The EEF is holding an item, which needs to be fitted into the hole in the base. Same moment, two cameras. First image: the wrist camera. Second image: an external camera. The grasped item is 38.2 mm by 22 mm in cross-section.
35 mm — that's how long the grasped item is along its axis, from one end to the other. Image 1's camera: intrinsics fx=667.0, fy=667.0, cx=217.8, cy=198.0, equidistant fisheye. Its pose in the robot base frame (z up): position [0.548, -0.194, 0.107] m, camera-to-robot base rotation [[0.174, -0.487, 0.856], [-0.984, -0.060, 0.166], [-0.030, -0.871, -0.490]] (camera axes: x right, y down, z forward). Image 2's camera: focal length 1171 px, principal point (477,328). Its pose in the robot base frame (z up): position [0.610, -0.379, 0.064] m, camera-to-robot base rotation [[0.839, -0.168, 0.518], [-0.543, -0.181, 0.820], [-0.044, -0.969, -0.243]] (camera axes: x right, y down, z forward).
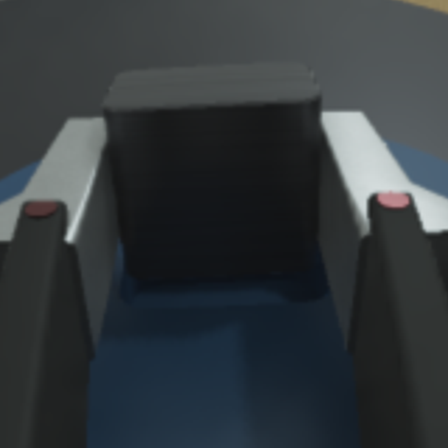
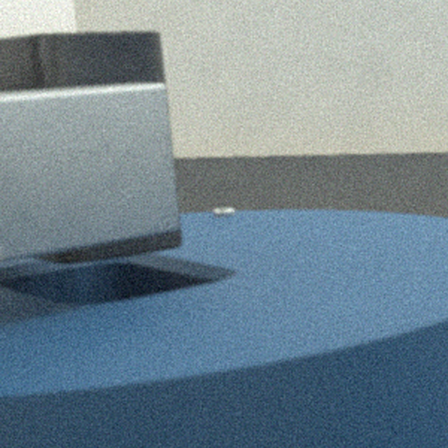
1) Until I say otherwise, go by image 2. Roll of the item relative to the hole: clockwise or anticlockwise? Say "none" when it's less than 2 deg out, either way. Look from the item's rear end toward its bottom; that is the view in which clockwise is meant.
none
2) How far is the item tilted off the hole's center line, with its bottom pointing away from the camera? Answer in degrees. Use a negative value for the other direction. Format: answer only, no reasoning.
-1
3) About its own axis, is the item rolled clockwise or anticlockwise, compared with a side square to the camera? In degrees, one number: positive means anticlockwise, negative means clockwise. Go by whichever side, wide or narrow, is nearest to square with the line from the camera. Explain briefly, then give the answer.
Across its bottom, its midline runs from (20,255) to (135,238)
Square to the camera, that would run from (15,252) to (142,241)
So it's rolled about 24° anticlockwise
So: 24
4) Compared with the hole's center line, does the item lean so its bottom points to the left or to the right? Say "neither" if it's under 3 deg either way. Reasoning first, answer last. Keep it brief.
Bottom at (80,246)
30 mm back along its center line: (57,69)
If it were straight, that would be at (57,70)
The difference has a component of 0.4 px to the right
At about 6.3 px/mm, that's 0.4 / 6.3 = 0.1 mm
Its rear end leans asin(0.1 / 30) = 0° that way
So: neither
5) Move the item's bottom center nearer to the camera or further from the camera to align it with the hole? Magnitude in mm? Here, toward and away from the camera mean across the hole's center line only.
0.8 mm further
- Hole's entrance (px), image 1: (224,259)
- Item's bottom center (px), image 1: (220,247)
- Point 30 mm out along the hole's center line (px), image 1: (219,130)
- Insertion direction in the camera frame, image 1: [0.03, 0.87, 0.49]
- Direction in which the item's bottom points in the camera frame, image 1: [0.05, 0.88, 0.48]
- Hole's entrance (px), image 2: (103,274)
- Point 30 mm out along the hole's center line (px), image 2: (81,101)
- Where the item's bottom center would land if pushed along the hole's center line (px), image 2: (83,277)
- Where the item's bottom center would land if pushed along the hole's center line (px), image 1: (221,268)
